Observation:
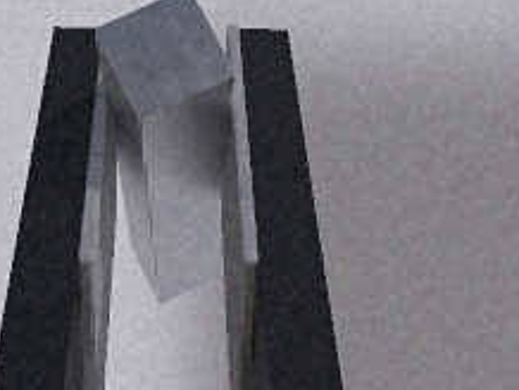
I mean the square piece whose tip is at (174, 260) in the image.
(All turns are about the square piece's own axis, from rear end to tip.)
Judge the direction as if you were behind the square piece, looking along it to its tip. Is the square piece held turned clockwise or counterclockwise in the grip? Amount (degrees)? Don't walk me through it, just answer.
counterclockwise, 27 deg
